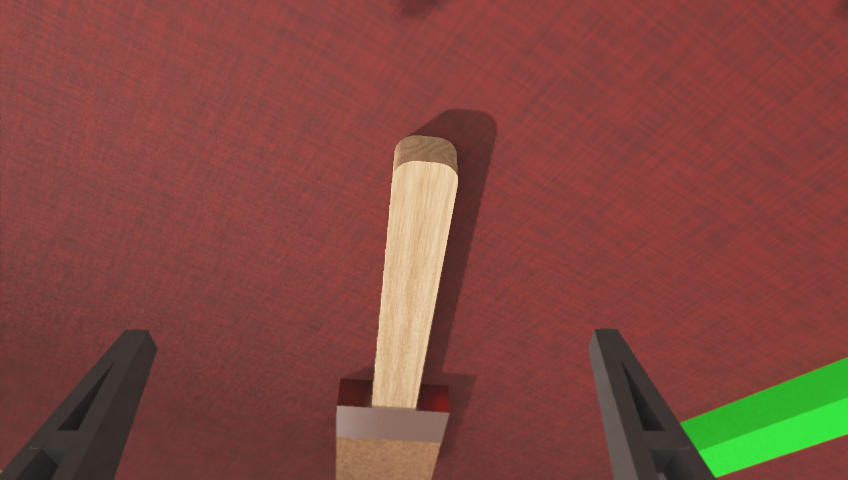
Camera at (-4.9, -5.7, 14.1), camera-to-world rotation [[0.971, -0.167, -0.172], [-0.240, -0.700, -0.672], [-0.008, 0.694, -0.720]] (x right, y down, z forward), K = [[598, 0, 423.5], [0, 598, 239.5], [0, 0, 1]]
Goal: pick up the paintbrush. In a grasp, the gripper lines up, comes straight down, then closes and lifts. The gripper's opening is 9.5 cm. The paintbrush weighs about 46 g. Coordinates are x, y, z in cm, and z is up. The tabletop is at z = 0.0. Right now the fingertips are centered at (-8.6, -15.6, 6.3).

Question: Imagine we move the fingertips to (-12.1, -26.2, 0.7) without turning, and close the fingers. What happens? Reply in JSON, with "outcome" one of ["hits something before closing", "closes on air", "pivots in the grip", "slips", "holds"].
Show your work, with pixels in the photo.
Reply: Open fingertips: (261, 390) and (491, 390)
Their height above the table: 0.7 cm
Way in: clear.
The fingers overlap it by 0.6 cm from their tips.
Width at the pads: 3.2 cm
Once gripped, the pads press on it about 5° from head-on.
Weight: about 46 g
Center of mass: (395, 387), 0.8 cm horizontally from the middle of where it's gripped
The pads can hold that.
Answer: {"outcome": "holds"}

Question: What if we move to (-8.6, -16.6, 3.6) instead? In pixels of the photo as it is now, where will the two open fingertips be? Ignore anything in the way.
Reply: (208, 277) and (572, 276)
